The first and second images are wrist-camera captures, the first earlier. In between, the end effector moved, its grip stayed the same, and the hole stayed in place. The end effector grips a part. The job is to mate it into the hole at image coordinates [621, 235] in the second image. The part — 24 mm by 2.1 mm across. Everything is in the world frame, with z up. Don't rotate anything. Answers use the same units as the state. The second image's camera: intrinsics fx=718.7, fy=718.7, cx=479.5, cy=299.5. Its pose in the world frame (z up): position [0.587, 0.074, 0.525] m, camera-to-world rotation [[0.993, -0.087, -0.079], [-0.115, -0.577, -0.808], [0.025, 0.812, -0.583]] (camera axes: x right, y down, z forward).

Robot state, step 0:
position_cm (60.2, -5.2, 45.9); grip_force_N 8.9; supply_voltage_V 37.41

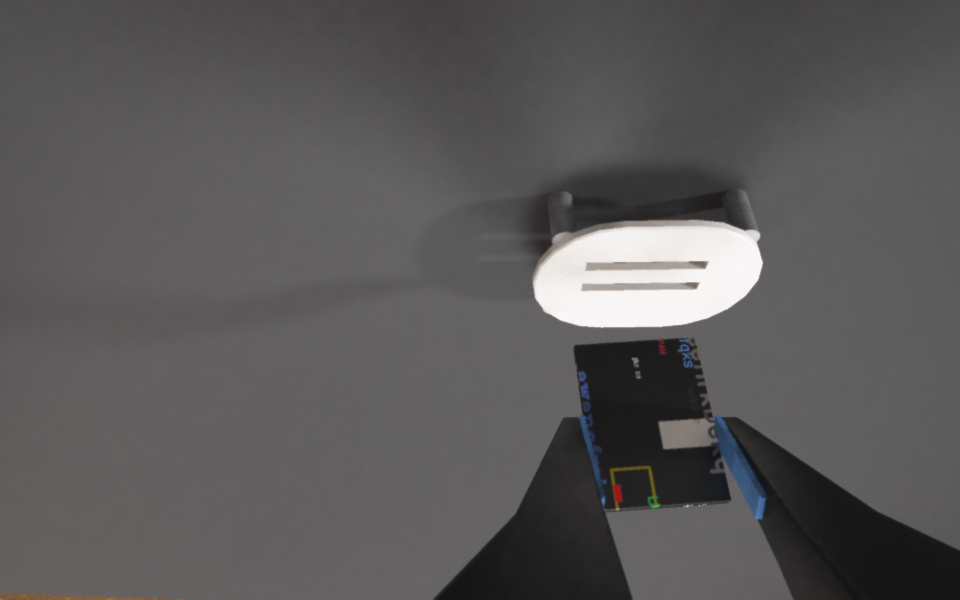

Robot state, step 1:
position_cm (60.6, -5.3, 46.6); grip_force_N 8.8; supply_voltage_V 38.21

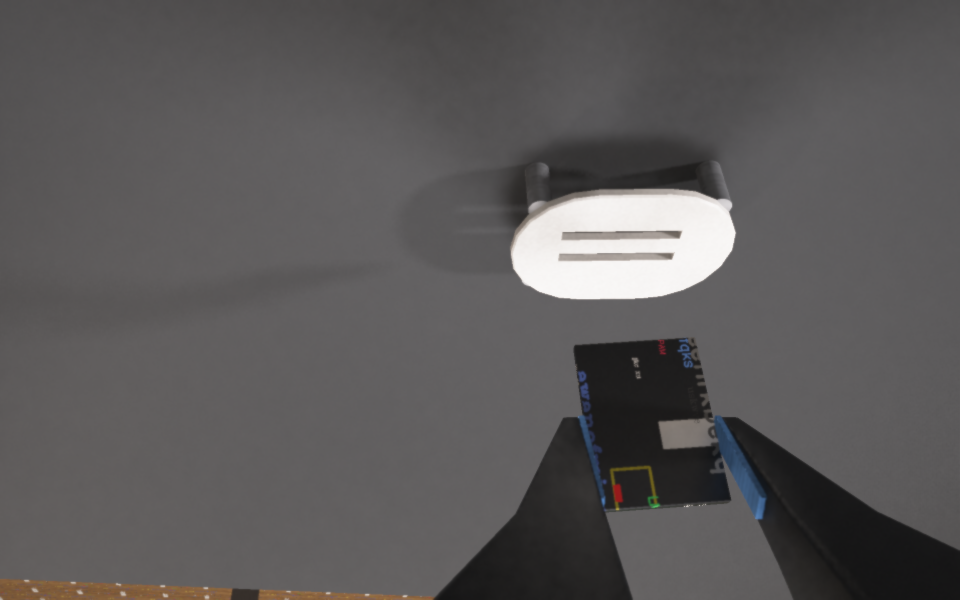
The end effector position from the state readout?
(60.6, -5.3, 46.6)
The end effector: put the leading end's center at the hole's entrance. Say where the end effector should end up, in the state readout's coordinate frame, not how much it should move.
(60.6, -4.4, 44.6)
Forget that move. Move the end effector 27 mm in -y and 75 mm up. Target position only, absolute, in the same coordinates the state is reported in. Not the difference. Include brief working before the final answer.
Now at (60.6, -5.3, 46.6)
Move by (0.0, -2.7, 7.5)
x: 60.6 + 0.0 = 60.6
y: -5.3 - 2.7 = -8.0
z: 46.6 + 7.5 = 54.1
Final answer: (60.6, -8.0, 54.1)
